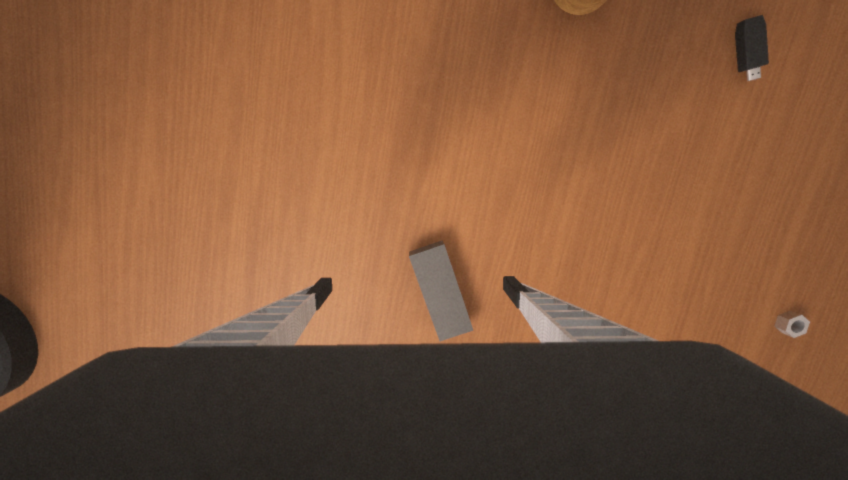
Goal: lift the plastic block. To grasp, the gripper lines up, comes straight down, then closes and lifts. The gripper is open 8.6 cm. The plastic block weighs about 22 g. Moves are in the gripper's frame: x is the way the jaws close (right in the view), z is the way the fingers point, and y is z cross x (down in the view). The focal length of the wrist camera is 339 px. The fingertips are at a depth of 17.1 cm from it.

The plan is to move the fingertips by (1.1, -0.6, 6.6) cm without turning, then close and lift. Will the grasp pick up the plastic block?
No
